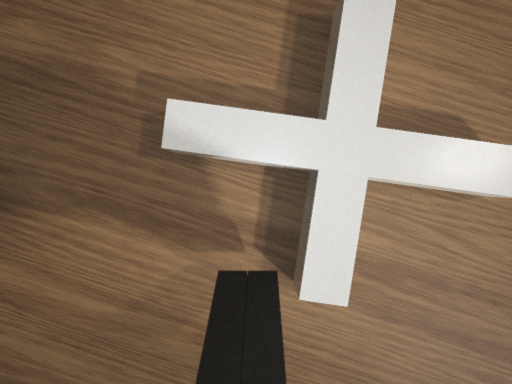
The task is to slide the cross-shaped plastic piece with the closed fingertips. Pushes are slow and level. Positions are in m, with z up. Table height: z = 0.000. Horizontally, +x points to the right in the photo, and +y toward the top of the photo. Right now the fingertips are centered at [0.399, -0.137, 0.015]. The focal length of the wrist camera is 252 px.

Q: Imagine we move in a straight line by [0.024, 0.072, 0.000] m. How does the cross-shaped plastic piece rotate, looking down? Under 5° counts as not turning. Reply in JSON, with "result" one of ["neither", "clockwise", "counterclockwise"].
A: {"result": "clockwise"}

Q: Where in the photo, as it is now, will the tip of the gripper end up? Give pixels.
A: [305, 109]

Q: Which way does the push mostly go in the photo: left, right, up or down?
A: up

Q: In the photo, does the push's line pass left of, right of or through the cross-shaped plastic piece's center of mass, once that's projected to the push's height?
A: Left of it
